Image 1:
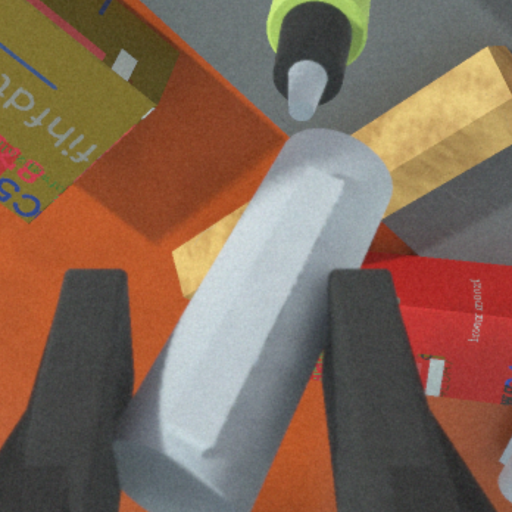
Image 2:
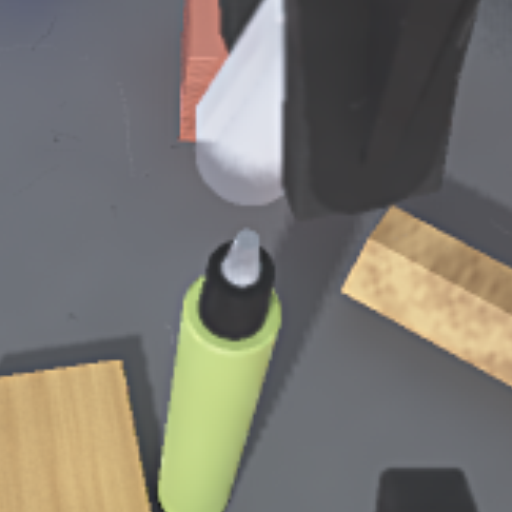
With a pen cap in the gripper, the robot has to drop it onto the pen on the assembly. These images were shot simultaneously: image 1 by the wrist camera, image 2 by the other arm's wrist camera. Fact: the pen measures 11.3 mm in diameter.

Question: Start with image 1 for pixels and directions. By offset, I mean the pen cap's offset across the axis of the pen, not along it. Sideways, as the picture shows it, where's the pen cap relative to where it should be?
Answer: Too far right
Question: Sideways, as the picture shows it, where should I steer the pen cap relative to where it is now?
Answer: Further left
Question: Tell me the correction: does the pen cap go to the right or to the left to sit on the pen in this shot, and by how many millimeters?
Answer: To the left, 6 millimeters
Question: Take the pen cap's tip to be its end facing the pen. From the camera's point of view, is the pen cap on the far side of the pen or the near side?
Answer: The near side
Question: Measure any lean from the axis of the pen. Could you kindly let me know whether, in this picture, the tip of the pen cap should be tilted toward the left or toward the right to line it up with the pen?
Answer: The tip should be tilted toward the left.
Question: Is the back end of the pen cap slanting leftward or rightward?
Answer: It slants leftward.
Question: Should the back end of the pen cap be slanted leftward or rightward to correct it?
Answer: It should be slanted rightward.
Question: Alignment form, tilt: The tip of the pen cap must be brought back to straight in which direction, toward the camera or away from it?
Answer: The tip must be brought back 8° away from the camera.
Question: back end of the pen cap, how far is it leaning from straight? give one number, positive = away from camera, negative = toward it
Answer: +8°
